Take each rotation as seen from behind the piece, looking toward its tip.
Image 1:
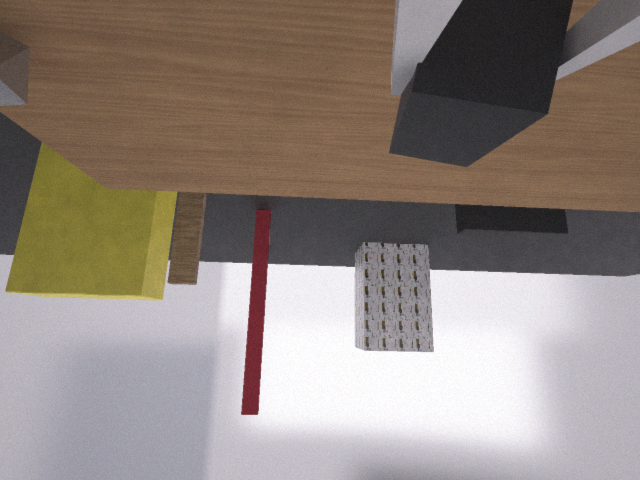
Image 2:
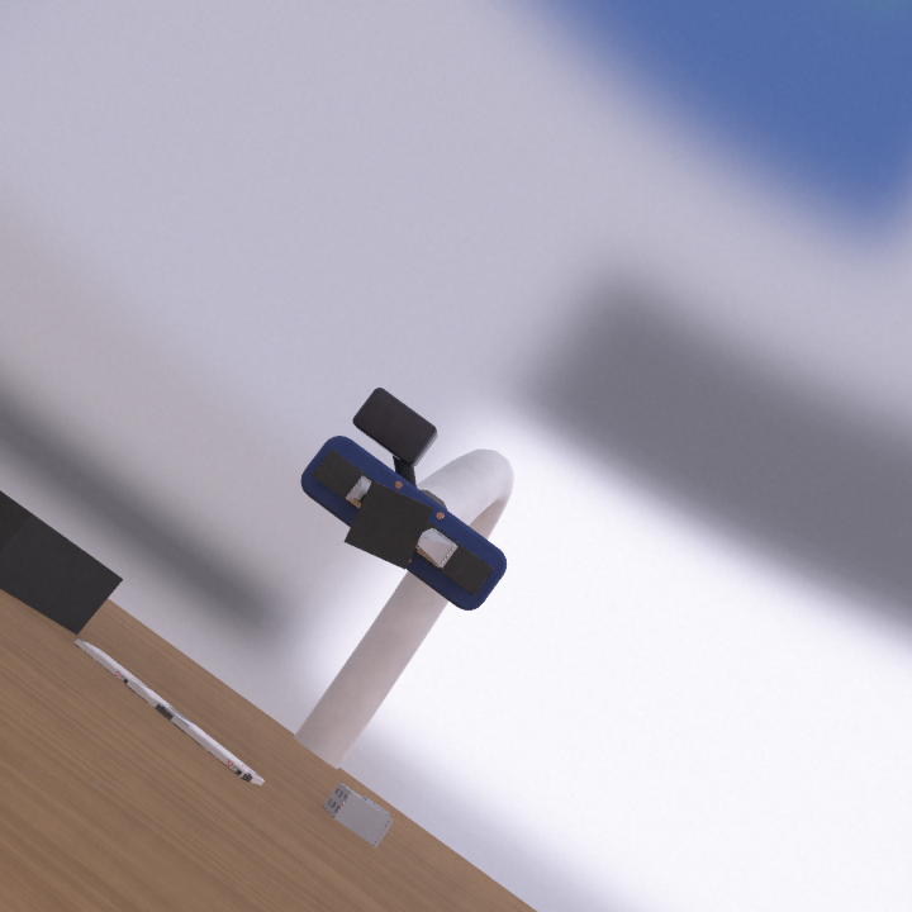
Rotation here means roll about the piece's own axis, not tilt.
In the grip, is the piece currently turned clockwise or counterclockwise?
clockwise

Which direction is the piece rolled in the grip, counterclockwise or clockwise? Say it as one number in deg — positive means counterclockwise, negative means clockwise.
-12

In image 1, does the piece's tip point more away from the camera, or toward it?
away
